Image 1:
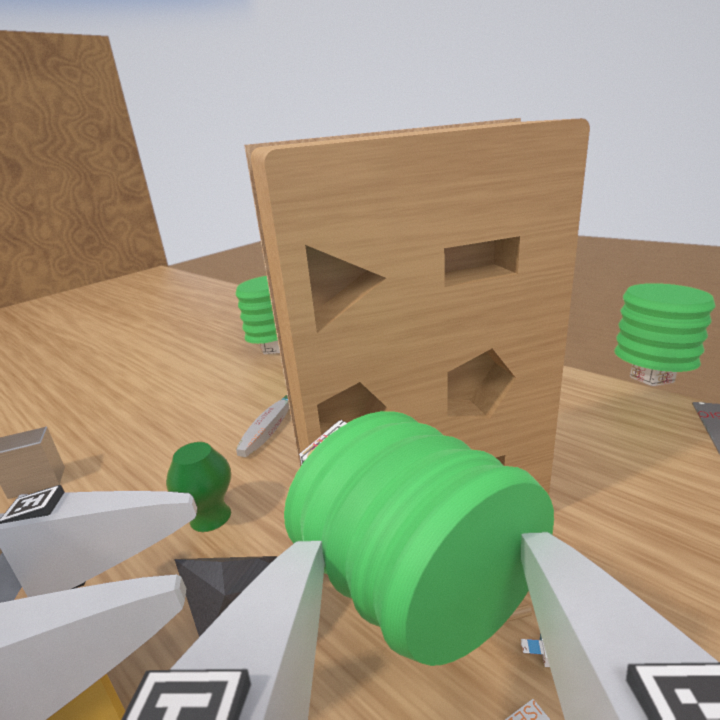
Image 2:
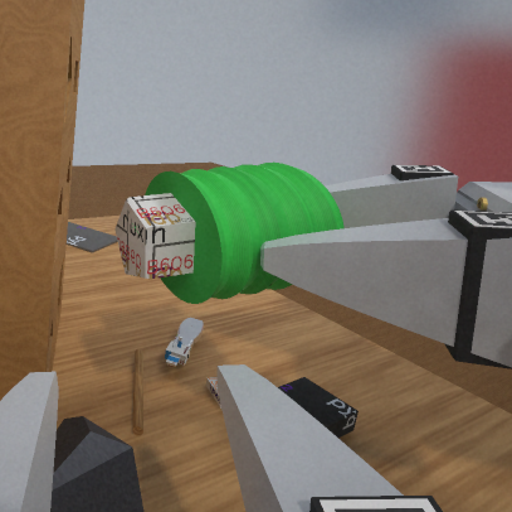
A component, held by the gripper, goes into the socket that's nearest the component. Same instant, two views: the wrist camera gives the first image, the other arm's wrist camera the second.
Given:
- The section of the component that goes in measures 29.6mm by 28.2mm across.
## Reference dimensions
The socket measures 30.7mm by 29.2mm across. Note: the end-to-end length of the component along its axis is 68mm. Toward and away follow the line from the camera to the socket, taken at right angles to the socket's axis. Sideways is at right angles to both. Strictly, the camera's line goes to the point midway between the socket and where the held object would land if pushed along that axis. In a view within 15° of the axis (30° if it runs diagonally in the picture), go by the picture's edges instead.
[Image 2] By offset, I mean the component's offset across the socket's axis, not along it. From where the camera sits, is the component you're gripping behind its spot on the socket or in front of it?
In front
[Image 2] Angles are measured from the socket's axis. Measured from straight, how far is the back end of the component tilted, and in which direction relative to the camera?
17°, away from the camera
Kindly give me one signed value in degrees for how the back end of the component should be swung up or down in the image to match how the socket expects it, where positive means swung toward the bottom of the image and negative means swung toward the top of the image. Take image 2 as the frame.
+11°
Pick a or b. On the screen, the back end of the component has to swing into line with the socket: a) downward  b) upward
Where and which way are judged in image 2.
a
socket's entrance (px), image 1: (351, 417)
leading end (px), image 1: (333, 461)
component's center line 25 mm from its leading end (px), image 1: (377, 493)
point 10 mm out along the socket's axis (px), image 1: (358, 430)
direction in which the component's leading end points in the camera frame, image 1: [-0.59, -0.22, 0.78]
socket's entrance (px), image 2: (58, 226)
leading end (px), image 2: (130, 241)
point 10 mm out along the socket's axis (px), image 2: (84, 228)
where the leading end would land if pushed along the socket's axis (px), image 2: (55, 235)
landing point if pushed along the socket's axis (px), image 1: (317, 422)
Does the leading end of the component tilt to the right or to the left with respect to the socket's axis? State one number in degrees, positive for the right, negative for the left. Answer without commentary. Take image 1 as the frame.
-21
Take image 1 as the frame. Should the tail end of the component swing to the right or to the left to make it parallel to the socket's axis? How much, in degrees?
left, 21°
